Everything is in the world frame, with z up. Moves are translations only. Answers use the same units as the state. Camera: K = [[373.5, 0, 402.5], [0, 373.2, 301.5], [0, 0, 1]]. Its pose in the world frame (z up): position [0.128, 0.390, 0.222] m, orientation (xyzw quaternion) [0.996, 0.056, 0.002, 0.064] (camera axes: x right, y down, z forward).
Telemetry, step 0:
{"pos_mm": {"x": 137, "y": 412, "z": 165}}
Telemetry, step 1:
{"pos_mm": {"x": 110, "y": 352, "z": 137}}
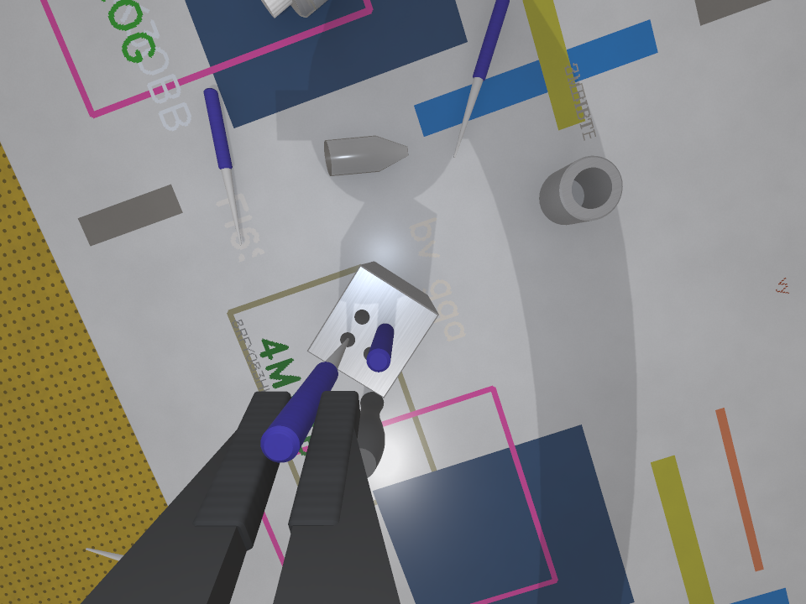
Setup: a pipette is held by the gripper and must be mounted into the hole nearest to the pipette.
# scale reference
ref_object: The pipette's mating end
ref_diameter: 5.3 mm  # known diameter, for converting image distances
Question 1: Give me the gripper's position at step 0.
{"x": 137, "y": 412, "z": 165}

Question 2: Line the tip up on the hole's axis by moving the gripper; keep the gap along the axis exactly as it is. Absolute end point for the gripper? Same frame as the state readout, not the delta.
{"x": 110, "y": 352, "z": 137}
